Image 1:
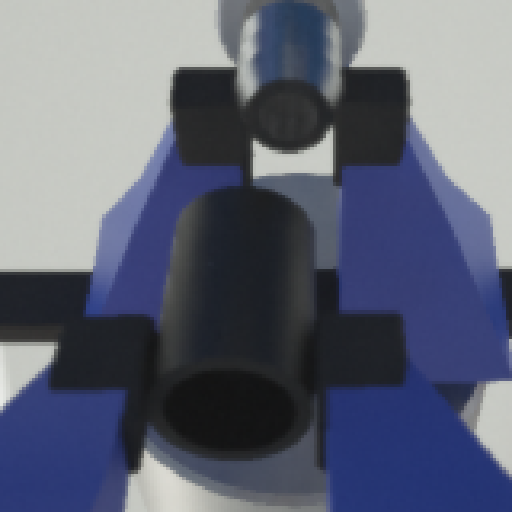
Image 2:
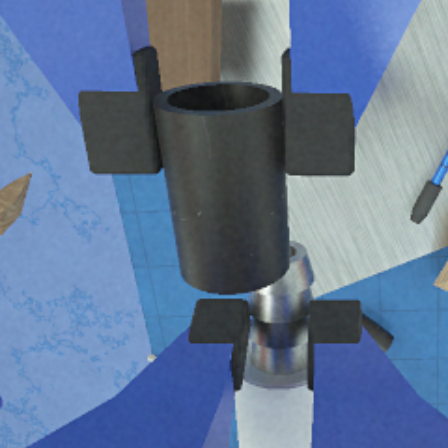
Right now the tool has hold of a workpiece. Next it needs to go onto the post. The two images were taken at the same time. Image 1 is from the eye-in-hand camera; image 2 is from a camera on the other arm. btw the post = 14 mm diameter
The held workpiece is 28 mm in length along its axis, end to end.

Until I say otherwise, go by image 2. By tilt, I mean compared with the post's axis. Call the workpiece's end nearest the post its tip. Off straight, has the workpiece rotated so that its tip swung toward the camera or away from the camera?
Away from the camera
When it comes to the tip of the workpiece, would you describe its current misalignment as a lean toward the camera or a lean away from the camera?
Away
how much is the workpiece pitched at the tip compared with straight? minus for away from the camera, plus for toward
-3°
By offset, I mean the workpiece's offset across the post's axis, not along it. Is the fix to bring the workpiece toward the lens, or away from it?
Away from the lens, 14.2 mm.
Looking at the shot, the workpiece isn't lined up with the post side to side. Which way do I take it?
Right
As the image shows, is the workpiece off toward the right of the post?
No
